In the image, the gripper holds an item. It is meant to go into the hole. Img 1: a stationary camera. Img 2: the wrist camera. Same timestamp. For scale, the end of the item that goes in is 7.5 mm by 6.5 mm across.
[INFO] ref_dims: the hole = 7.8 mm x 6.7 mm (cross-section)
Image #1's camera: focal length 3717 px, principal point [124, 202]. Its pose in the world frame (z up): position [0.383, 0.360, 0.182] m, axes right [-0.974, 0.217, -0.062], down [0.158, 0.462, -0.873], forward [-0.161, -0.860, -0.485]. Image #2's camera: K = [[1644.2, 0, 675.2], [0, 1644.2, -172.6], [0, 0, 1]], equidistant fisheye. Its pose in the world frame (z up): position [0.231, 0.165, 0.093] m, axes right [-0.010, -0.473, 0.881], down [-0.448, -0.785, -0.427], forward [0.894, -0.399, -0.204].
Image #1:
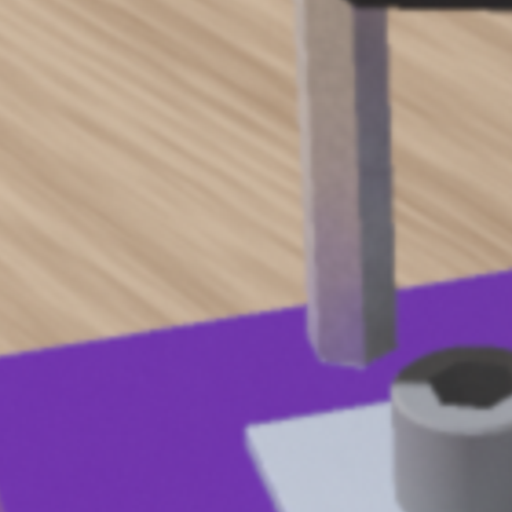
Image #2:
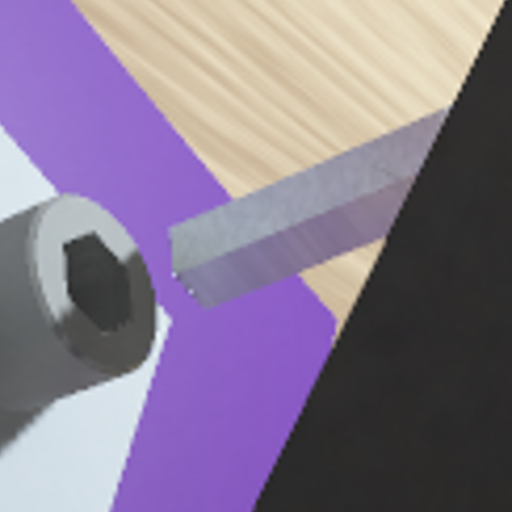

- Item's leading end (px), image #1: [353, 347]
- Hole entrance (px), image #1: [473, 385]
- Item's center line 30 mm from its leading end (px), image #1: [340, 13]
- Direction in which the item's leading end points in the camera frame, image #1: [0.06, 0.87, 0.48]
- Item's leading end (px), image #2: [195, 265]
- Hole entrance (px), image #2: [98, 282]
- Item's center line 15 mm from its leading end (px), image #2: [360, 196]
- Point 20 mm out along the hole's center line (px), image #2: [331, 183]
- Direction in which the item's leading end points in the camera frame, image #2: [-0.88, 0.43, 0.20]
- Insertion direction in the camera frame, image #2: [-0.88, 0.43, 0.20]
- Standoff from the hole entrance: 1.3 mm
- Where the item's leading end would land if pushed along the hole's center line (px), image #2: [182, 270]
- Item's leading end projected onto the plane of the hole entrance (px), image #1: [353, 360]
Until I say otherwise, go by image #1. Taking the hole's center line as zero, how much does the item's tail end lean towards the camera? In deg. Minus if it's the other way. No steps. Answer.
0
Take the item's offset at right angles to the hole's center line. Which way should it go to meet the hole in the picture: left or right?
Right
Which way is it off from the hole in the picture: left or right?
Left
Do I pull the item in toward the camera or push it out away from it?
Pull it in toward the camera, 4.2 mm.
